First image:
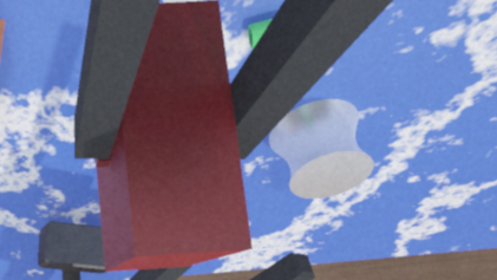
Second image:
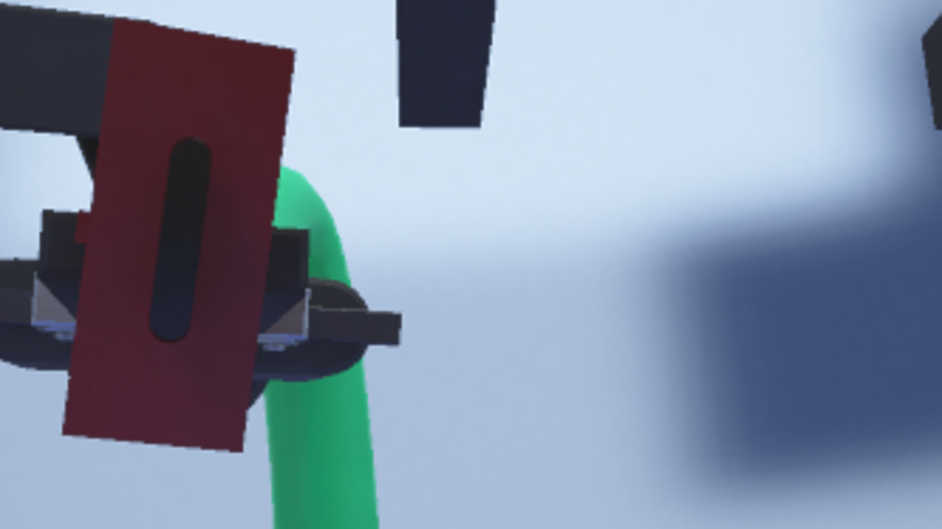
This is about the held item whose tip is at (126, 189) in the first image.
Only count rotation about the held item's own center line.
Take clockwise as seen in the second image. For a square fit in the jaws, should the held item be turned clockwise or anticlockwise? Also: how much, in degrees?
4° anticlockwise
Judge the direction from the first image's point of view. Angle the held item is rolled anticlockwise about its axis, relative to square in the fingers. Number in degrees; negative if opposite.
4
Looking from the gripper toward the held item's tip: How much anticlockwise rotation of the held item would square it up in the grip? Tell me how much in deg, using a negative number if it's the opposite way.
-4
